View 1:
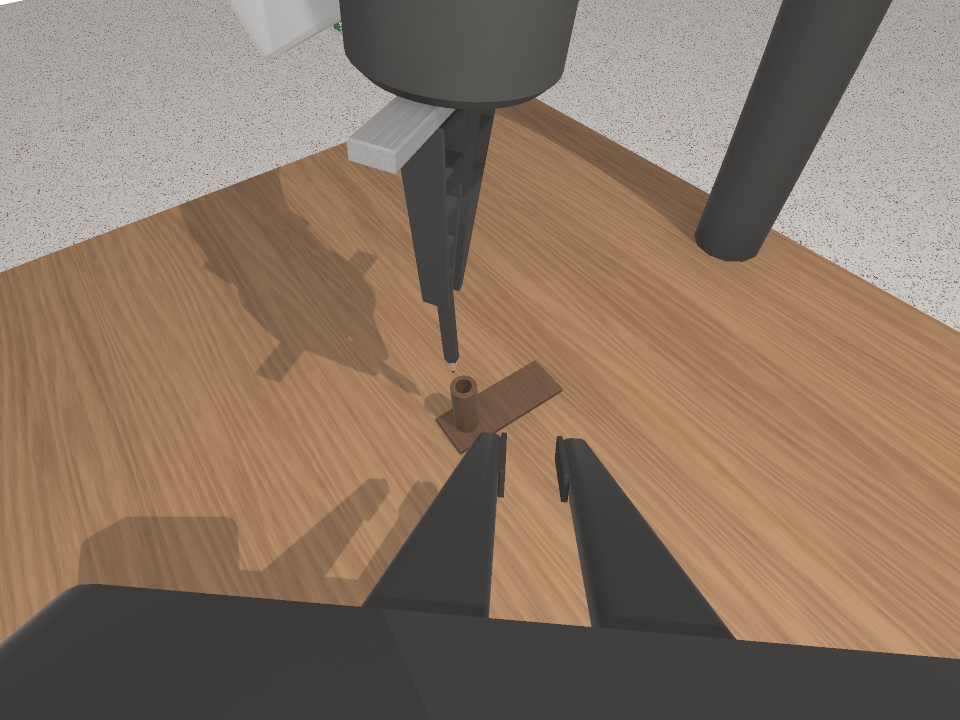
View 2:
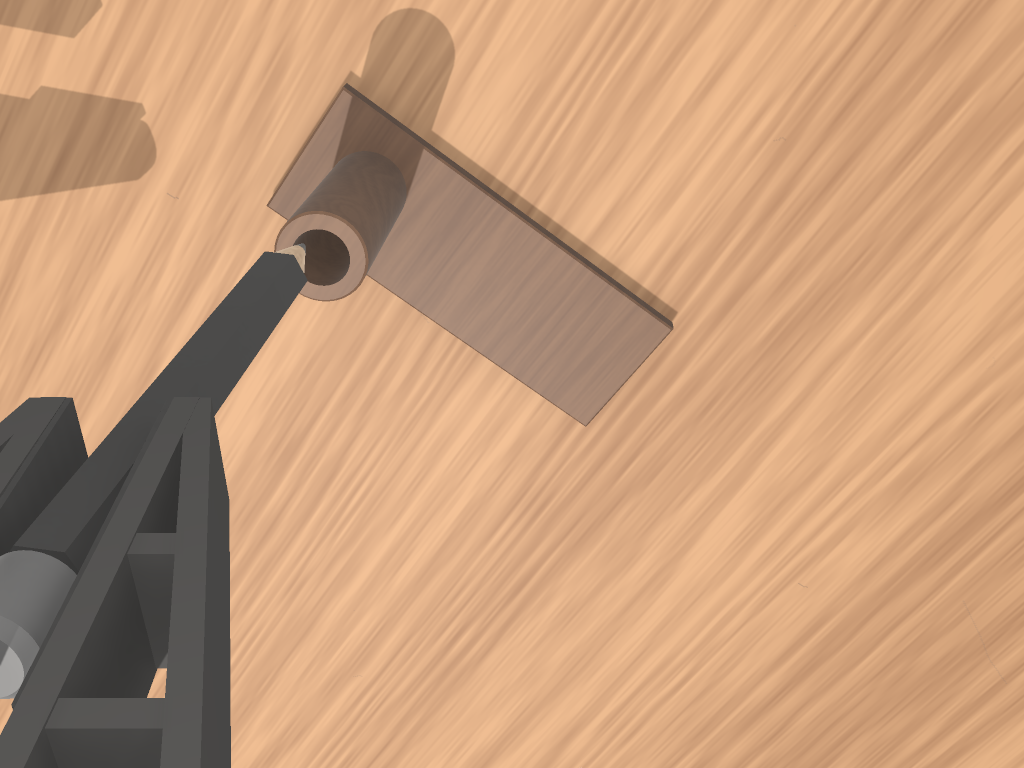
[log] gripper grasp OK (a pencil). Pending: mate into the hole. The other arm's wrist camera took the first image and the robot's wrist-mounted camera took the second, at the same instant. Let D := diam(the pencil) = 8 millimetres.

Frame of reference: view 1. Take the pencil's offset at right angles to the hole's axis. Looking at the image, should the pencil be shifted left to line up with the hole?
No
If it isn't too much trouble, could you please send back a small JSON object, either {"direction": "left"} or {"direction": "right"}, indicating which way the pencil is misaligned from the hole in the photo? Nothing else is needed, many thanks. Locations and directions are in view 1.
{"direction": "left"}
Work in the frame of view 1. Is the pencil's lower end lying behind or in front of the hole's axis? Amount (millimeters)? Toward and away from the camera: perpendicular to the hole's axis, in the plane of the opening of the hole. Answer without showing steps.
behind, 2.5 mm
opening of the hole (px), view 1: (463, 386)
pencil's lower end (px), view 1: (453, 372)
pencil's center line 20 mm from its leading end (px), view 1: (450, 350)
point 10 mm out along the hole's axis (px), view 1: (462, 375)
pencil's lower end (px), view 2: (302, 245)
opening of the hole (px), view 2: (320, 257)
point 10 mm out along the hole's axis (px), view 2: (305, 279)
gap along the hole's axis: 10.4 mm
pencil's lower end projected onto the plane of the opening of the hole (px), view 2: (318, 224)
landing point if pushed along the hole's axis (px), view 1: (454, 383)
